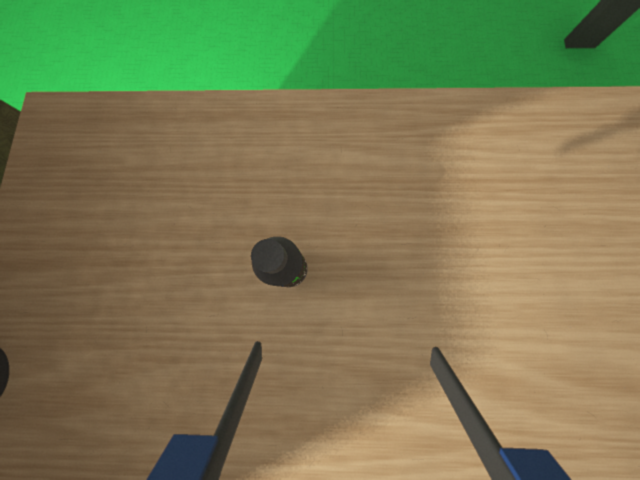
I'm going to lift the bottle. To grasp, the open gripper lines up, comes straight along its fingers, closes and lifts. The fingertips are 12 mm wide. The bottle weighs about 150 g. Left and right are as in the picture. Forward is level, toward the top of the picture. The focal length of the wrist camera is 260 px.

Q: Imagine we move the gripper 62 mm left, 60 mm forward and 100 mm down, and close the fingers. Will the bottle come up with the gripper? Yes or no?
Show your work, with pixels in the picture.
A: Open fingertips: (224, 257) and (313, 259)
Their height above the table: 109 mm
Way in: clear.
The fingers overlap it by 27 mm from their tips.
Width at the pads: 29 mm
Once gripped, the pads press on it about 20° from head-on.
Weight: about 150 g
Center of mass: (282, 264)
The pads can hold that.
Answer: Yes
